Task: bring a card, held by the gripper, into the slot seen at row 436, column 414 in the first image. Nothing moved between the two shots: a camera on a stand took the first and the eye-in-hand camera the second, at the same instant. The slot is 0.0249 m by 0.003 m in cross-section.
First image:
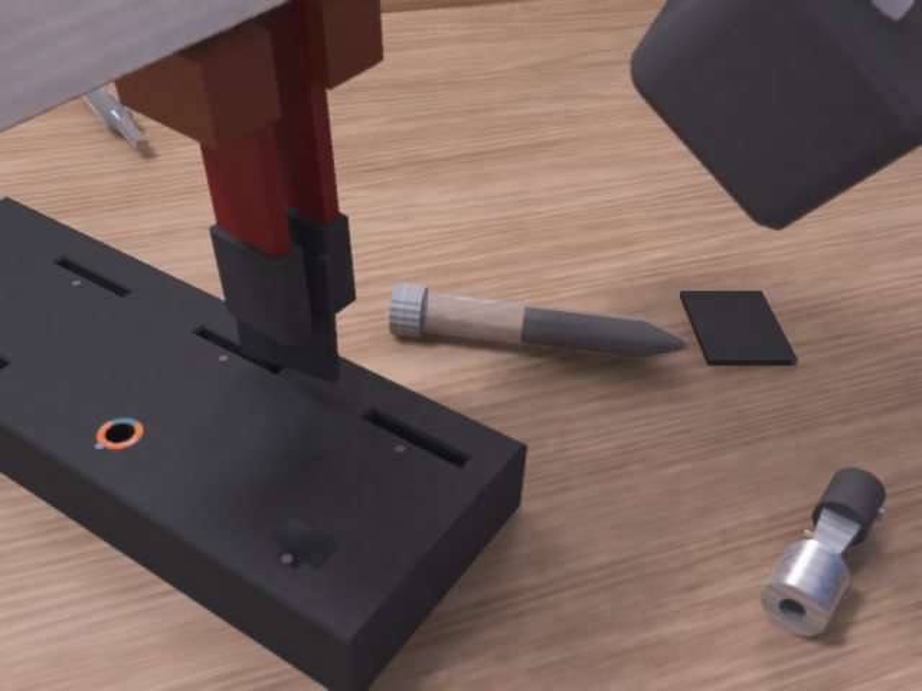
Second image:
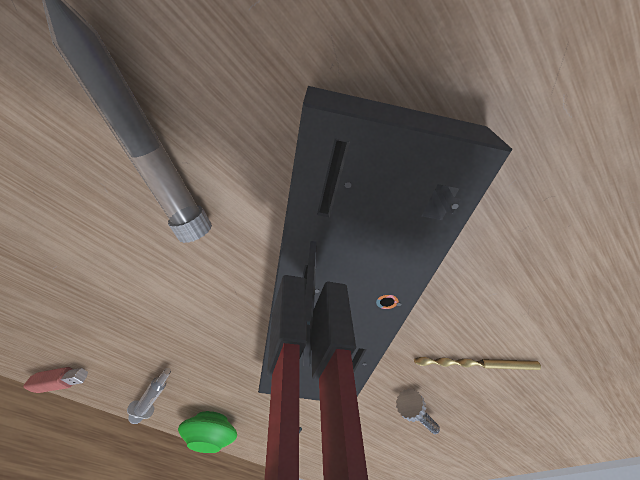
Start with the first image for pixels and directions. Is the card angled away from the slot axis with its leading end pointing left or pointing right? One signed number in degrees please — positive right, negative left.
1
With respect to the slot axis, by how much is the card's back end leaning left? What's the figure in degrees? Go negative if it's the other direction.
1
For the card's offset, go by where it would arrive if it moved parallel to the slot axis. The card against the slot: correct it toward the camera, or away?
toward the camera
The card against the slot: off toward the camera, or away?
away
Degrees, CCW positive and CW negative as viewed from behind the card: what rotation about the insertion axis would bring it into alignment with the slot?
-10°
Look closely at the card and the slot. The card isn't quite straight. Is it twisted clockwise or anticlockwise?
anticlockwise
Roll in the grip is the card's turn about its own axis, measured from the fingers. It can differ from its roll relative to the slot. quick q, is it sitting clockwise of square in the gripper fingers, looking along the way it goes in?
no
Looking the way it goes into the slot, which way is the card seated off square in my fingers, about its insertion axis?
Counterclockwise
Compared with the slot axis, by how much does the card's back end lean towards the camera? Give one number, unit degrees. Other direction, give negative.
0
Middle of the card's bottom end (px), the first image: [289, 366]
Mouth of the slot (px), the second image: [332, 181]
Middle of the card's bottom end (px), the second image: [312, 265]
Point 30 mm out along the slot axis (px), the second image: [330, 245]
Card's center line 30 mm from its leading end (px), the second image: [307, 339]
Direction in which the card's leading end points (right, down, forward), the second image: [0.04, -0.65, 0.76]
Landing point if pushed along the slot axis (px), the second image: [313, 260]
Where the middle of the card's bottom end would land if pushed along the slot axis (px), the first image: [290, 376]
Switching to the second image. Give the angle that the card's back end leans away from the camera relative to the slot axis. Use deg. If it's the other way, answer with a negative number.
1
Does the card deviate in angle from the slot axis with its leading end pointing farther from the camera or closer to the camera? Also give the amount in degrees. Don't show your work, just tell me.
Closer, 1°
